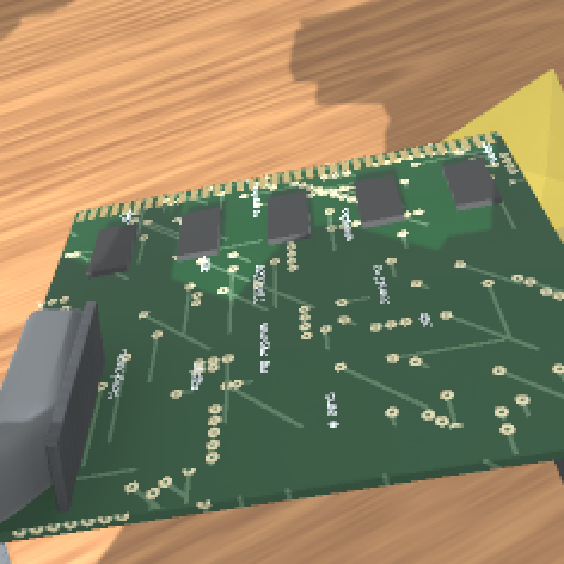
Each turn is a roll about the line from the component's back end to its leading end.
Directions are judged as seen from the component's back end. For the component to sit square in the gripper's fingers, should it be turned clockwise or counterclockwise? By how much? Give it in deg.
11° clockwise
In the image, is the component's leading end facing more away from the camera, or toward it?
away
